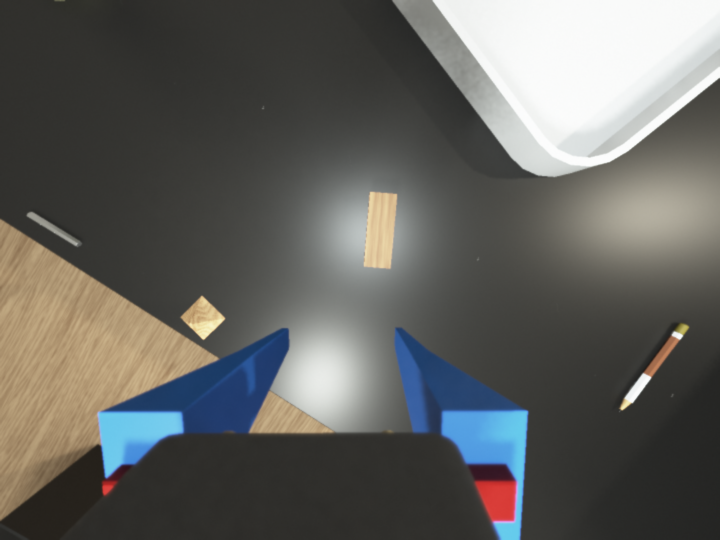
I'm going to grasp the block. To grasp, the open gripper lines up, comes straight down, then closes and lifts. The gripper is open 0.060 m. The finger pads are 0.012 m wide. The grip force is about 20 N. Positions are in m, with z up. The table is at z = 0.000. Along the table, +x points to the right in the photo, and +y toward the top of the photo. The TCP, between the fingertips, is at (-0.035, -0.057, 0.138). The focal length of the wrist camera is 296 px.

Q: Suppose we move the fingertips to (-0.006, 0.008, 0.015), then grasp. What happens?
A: It's held firmly, and lifts cleanly.
